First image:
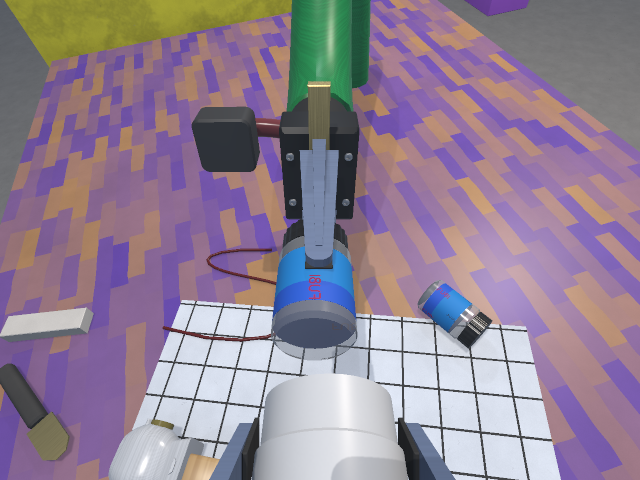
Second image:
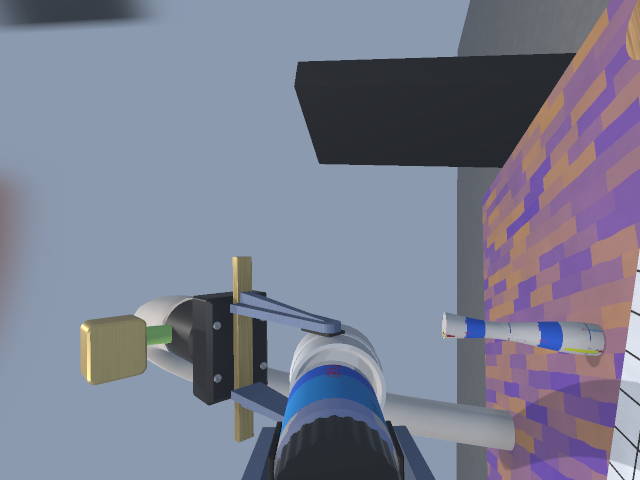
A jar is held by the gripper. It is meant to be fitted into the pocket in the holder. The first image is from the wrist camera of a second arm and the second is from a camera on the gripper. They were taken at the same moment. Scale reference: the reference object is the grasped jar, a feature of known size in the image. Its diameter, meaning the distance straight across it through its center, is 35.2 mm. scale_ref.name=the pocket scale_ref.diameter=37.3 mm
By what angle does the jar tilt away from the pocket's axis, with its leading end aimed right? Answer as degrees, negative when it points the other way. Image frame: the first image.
0
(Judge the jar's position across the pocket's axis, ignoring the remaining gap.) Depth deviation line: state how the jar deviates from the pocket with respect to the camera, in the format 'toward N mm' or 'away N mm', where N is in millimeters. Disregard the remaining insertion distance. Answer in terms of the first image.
toward 3 mm
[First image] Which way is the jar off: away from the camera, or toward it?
toward
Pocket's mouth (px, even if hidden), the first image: (328, 404)
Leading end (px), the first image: (314, 340)
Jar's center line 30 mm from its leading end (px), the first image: (314, 283)
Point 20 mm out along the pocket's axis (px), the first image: (327, 353)
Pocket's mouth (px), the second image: (337, 391)
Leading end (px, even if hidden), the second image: (332, 402)
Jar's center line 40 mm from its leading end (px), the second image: (335, 461)
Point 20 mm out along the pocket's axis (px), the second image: (339, 411)
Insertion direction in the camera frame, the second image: [0.01, 0.01, 1.00]
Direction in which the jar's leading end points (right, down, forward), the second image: [0.01, 0.01, 1.00]
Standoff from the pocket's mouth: 0.024 m
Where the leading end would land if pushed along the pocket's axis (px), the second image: (330, 380)
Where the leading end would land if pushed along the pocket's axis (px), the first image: (313, 400)
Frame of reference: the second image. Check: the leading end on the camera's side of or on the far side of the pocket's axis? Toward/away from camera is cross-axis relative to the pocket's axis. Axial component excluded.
Camera's side
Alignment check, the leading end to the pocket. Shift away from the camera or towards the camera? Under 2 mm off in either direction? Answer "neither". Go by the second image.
Away
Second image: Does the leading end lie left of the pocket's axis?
Yes
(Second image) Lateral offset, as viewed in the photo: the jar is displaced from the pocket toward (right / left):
Left
